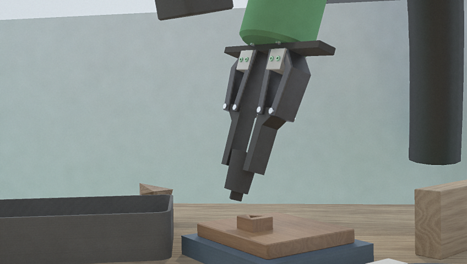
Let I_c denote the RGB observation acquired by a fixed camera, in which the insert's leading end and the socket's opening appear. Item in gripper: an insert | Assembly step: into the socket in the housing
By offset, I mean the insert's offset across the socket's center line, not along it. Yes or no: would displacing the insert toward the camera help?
Yes
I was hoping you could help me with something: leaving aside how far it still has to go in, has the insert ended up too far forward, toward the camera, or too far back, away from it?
back
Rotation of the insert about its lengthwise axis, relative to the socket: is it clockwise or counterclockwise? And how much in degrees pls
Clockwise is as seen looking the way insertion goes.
Unclear from this view: somewhere between 23° clockwise and 10° counterclockwise. I'd look again from closer, or from another side.
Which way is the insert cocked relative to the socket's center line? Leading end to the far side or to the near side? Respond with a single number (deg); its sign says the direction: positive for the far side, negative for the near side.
-5
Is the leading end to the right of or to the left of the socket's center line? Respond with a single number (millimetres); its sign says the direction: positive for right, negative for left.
-16.0
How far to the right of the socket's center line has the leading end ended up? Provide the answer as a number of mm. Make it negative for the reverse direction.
-16.0
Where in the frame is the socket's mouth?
(254, 216)
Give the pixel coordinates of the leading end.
(233, 199)
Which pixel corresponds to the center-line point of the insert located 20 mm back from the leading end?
(240, 175)
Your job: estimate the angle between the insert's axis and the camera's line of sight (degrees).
87
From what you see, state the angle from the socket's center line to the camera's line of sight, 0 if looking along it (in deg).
80
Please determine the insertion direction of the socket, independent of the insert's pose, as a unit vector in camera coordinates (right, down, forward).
[0.02, 1.00, 0.02]
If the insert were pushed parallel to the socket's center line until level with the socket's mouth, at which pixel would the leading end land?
(233, 211)
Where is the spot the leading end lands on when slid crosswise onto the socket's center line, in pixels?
(254, 204)
